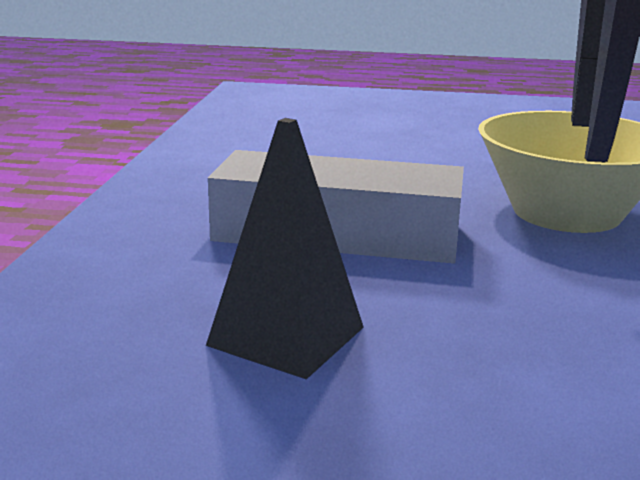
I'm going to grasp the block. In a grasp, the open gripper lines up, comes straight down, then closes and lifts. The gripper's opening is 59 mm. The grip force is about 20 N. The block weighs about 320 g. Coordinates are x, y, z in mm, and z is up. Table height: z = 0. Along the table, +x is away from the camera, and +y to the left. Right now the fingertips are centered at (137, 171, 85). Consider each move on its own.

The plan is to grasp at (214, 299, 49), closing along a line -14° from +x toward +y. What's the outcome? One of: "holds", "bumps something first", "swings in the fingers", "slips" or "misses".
misses

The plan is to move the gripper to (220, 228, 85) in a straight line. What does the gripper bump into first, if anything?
Nothing

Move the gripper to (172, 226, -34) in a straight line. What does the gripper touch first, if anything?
The table

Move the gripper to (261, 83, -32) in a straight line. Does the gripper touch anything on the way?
Yes

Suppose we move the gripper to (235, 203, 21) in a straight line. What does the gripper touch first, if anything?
The bowl
